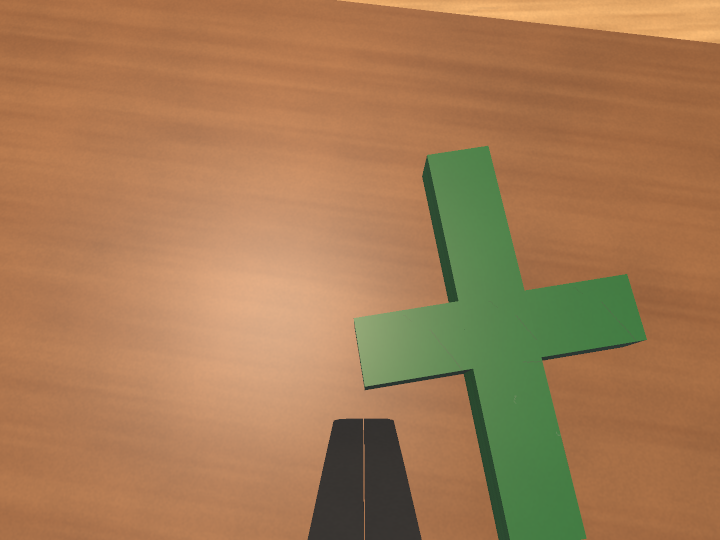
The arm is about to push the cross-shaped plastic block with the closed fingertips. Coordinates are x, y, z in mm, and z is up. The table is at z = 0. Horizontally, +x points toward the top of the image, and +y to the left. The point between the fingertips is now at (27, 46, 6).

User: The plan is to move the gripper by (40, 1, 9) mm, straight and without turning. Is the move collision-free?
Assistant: No.
